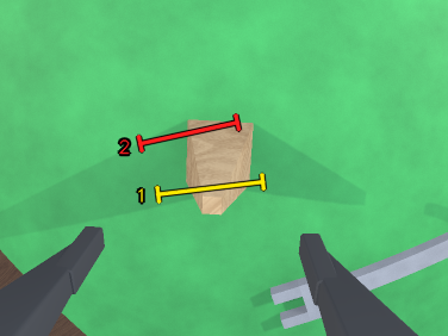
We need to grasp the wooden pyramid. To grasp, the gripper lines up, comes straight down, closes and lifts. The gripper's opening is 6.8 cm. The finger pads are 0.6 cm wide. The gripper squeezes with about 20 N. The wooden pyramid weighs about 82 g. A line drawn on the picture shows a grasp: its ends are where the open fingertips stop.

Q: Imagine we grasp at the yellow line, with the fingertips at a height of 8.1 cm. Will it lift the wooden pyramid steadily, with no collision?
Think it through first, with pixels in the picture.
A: Open fingertips: (158, 194) and (262, 181)
Way in: clear.
The fingers overlap it by 3.3 cm from their tips.
Width at the pads: 2.4 cm
Once gripped, the pads press on it about 15° from head-on.
Weight: about 82 g
Center of mass: (217, 164), 0.2 cm horizontally from the middle of where it's gripped
The pads can hold that.
Answer: Yes.
